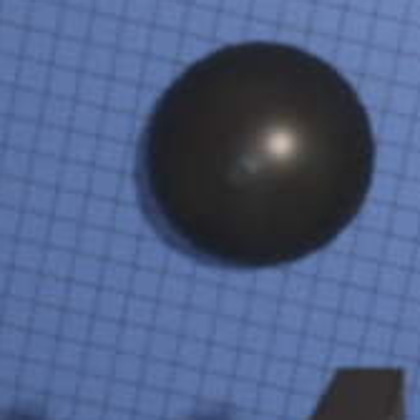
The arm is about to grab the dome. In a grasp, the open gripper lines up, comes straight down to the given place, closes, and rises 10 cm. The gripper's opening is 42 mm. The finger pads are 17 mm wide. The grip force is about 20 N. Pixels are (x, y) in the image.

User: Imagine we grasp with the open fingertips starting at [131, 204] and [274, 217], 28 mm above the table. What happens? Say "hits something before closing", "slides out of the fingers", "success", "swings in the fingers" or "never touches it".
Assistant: hits something before closing
